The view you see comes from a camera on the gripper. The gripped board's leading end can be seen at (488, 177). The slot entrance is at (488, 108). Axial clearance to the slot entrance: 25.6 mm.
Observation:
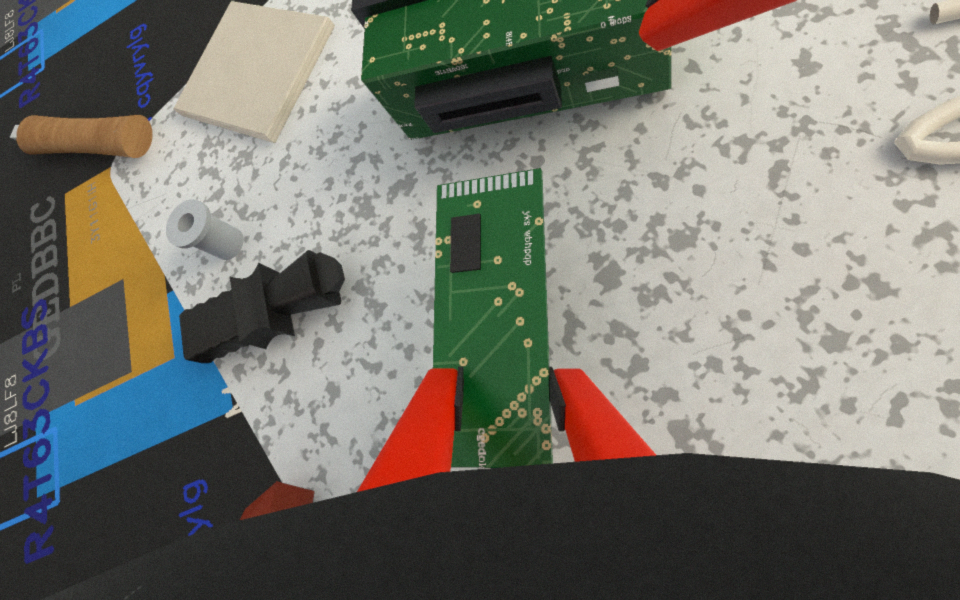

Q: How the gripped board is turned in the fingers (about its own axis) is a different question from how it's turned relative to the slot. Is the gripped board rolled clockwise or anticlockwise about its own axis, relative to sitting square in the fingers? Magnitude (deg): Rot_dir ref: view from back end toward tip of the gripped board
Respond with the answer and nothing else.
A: Anticlockwise, 18.6°

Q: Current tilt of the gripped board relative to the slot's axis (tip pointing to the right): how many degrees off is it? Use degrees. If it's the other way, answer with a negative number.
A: 0.0

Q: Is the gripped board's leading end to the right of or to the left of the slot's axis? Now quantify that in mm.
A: Left, 0.1 mm

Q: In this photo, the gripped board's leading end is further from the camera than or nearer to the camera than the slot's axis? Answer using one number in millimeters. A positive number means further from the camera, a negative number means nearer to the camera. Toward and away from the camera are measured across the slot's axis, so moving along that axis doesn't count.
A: -8.4

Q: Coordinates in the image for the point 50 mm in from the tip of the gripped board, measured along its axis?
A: (489, 382)

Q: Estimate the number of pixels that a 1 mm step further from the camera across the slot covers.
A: 2.2

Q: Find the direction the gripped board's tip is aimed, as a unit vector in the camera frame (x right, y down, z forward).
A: [0.00, -0.96, 0.28]

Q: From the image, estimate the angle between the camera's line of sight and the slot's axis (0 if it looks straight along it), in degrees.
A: 54.8°

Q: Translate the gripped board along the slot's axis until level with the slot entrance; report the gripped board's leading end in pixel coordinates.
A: (487, 88)

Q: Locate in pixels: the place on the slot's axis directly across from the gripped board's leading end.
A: (488, 193)
